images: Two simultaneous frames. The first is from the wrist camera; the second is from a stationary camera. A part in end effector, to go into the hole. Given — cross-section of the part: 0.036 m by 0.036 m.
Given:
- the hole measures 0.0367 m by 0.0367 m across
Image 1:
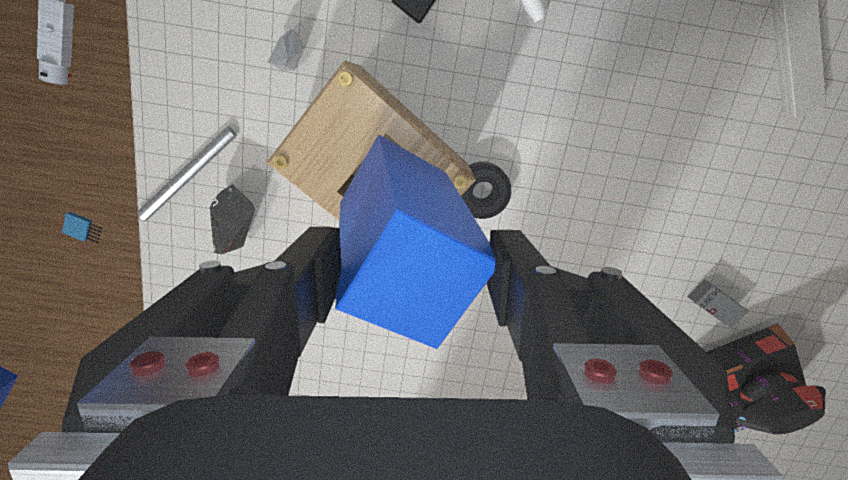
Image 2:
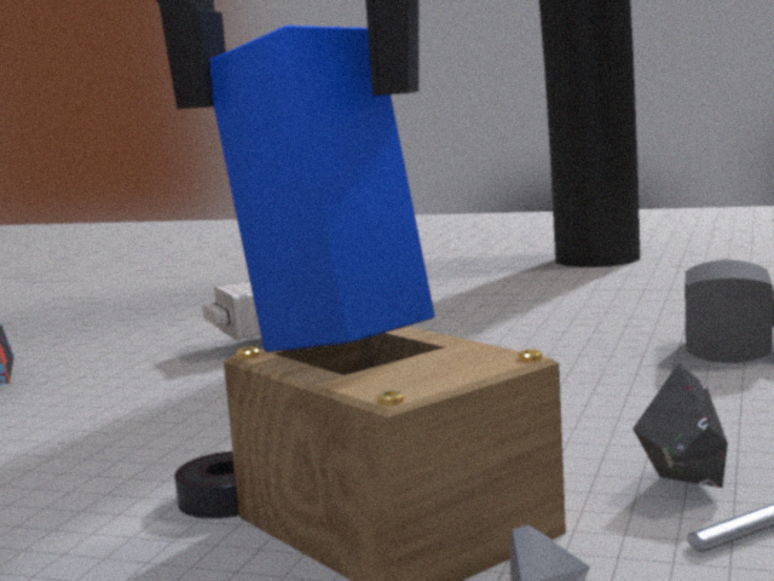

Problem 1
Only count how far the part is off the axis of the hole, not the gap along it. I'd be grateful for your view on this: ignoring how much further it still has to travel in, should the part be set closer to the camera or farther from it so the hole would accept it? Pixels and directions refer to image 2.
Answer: farther
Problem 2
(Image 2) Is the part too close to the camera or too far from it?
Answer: Too close
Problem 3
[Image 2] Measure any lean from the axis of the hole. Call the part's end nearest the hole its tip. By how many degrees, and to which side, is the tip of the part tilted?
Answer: 7.0° to the right
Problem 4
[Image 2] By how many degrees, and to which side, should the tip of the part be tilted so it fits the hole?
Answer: 7.0° to the left
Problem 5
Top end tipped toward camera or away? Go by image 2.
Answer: away
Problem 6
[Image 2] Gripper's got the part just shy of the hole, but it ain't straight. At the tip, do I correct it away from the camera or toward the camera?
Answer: Away
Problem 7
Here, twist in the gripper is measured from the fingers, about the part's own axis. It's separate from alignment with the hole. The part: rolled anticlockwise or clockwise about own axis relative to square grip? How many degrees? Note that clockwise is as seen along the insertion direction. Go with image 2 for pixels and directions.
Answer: Clockwise, 31.1°
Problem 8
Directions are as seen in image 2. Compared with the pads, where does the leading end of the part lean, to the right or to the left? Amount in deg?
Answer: Right, 9.1°
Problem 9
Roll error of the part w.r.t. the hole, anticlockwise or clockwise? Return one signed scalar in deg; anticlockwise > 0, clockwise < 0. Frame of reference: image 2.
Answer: 10.2
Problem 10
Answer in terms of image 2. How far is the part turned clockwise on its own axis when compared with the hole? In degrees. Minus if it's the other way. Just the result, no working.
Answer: -10.2
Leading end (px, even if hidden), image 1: (393, 186)
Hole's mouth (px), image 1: (390, 188)
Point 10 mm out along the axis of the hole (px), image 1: (389, 193)
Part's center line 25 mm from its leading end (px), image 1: (398, 207)
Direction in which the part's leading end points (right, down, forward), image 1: [-0.15, -0.45, 0.88]
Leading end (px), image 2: (350, 335)
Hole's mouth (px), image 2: (358, 350)
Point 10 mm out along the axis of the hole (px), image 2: (355, 317)
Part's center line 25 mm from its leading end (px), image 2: (333, 251)
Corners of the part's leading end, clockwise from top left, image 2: (267, 352), (350, 329), (432, 318), (350, 342)
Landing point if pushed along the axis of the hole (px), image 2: (351, 352)
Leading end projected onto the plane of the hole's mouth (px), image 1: (394, 184)
